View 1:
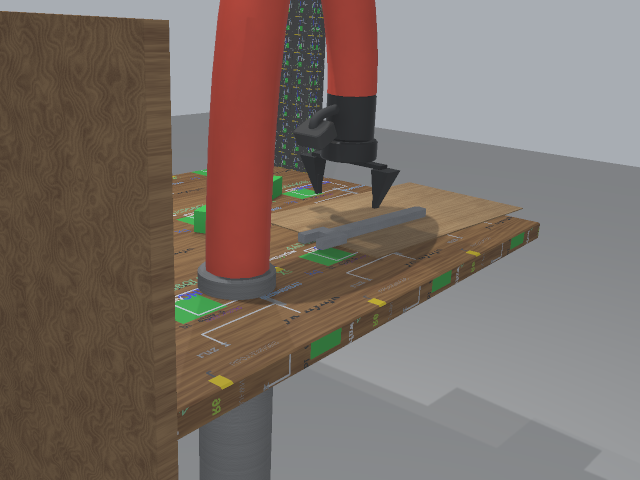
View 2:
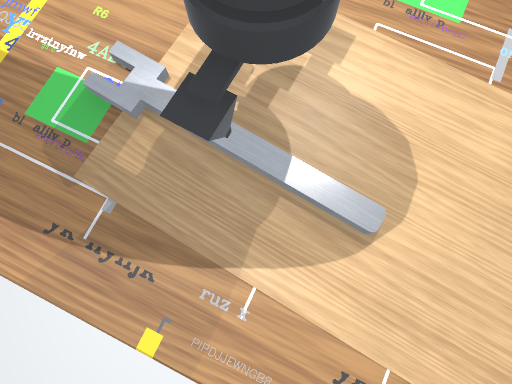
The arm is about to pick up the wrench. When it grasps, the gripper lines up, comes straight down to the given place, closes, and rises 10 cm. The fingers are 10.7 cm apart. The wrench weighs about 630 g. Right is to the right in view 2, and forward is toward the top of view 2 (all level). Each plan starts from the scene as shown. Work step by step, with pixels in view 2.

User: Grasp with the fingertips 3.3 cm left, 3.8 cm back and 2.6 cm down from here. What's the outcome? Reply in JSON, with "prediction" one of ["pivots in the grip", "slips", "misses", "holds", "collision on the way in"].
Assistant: Open fingertips: (183, 188) and (252, 78)
Their height above the table: 0.9 cm
Way in: clear.
The fingers overlap it by 0.4 cm from their tips.
Width at the pads: 2.1 cm
Once gripped, the pads press on it head-on.
Weight: about 630 g
Center of mass: (219, 132), 0.1 cm horizontally from the middle of where it's gripped
The pads can hold that.
Answer: {"prediction": "holds"}

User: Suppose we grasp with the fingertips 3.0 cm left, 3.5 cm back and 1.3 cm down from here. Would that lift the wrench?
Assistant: Open fingertips: (184, 180) and (255, 66)
Their height above the table: 2.1 cm
Way in: clear.
Between the pads: nothing. They close 0.8 cm short of it.
Answer: No.

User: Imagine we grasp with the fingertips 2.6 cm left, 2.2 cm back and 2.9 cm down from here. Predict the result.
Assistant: Open fingertips: (194, 170) and (260, 64)
Their height above the table: 0.6 cm
Way in: clear.
The fingers overlap it by 0.7 cm from their tips.
Width at the pads: 2.1 cm
Once gripped, the pads press on it head-on.
Weight: about 630 g
Center of mass: (219, 132), 0.1 cm horizontally from the middle of where it's gripped
The pads can hold that.
Answer: It's held firmly, and lifts cleanly.

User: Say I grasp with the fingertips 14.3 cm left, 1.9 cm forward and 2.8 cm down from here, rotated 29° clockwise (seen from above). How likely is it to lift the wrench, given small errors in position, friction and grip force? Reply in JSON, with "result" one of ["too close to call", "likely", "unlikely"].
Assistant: Open fingertips: (33, 100) and (148, 41)
Their height above the table: 0.7 cm
Way in: clear.
The fingers overlap it by 0.6 cm from their tips.
They meet a corner or a slope.
That's too steep for friction to hold.
Answer: {"result": "unlikely"}
